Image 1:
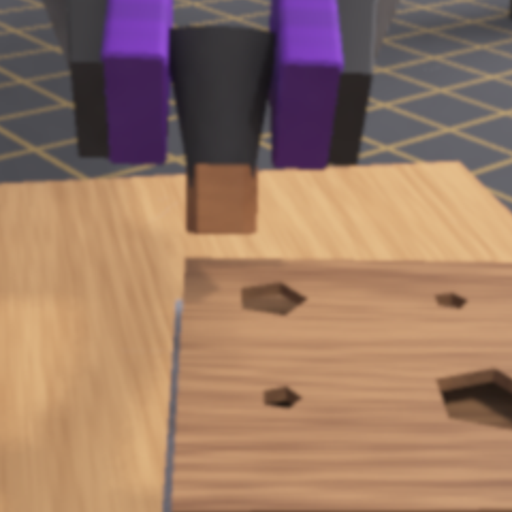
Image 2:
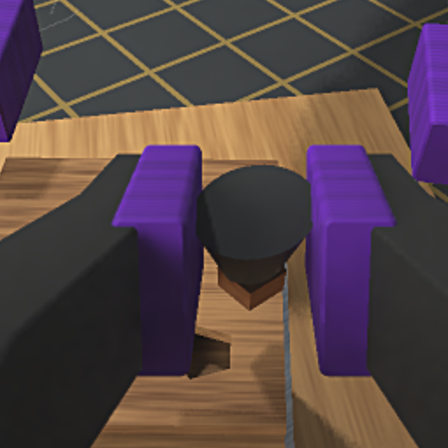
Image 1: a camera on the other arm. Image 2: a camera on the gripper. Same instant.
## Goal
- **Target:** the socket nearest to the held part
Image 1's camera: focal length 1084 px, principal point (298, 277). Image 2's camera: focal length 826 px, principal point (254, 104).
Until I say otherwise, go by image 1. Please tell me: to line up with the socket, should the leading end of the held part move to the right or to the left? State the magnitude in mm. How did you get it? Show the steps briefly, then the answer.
Leading end at (221, 233), socket at (271, 298)
Gap along the axis ≈ 12.6 mm
Pushed straight in, it lands at (219, 312)
Its miss has a component of 51.4 px to the left
Scale that way ≈ 6.75 px/mm
Offset = 51.4 / 6.75 = 7.6 mm
Final answer: 7.6 mm right

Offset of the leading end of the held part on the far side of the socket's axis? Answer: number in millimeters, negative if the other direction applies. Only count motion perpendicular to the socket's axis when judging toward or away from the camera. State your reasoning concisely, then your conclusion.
Image 1: leading end at (221, 233), socket at (271, 298)
Image 2: leading end at (251, 278), socket at (202, 351)
Let g be the gap along the axis, d the offset away from image 1's camera, and s the offset to the right in image 1
s ≈ -7.6 mm
In image 1 it looks 8.8 mm out along the axis: 0.88 g + 0.48 d + 0.01 s = 8.8
In image 2 it looks 10.5 mm out along the axis: 0.61 g - 0.79 d + 0.1 s = 10.5
Solving: g = 12.6 mm, d = -4.5 mm
Final answer: -4.5

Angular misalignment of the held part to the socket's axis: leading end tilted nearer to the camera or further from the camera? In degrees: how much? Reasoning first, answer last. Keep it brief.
If it were straight, the held part would be seen about 65° from end-on
It's seen about 89° from end-on
Its upper end leans 89 - 65 = 24° further from the camera, so its leading end points nearer to the camera
Final answer: 24 degrees nearer

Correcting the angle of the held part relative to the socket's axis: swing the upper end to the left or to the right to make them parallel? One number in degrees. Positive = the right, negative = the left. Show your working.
Leading end at (221, 233)
20 mm back along its center line: (221, 90)
If it were straight, that would be at (224, 97)
The difference has a component of 4.4 px to the left
At about 7.37 px/mm, that's 4.4 / 7.37 = 0.6 mm
Its upper end leans asin(0.6 / 20) = 2° that way, so its leading end points to the right
Final answer: 2

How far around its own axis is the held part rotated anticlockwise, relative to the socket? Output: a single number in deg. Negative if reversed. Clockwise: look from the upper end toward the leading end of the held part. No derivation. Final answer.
15
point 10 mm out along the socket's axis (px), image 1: (274, 238)
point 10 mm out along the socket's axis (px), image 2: (200, 310)
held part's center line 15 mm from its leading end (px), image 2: (253, 245)
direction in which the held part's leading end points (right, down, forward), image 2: [-0.02, 0.50, 0.87]
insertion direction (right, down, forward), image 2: [-0.01, 0.81, 0.59]
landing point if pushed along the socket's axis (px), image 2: (250, 330)

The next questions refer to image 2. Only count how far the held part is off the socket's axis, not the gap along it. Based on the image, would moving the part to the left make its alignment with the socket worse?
No
